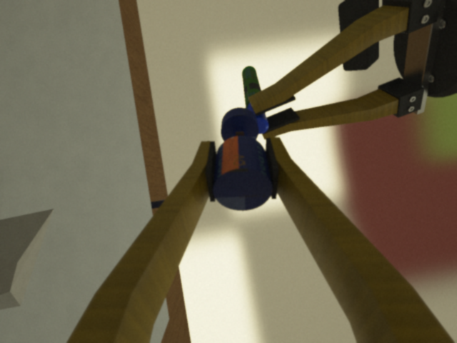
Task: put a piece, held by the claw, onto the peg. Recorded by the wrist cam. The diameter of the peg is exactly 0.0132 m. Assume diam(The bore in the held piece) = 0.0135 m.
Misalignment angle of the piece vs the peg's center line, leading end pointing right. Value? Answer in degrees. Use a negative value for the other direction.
0

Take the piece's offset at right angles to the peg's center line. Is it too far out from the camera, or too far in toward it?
Too far in toward the camera, 6.1 mm.

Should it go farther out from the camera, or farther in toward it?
Farther out from the camera, 6.1 mm.

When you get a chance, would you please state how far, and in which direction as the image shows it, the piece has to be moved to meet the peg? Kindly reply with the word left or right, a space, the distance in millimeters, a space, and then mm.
right 13.4 mm

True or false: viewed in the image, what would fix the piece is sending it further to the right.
True

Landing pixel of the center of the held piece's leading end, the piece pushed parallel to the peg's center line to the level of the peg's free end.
[239, 122]

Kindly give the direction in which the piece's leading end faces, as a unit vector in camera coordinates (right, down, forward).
[0.01, -0.64, 0.77]

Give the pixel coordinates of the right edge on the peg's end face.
[266, 126]

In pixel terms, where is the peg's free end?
[259, 127]

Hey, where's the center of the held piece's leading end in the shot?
[239, 124]

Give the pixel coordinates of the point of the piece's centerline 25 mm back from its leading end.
[240, 143]
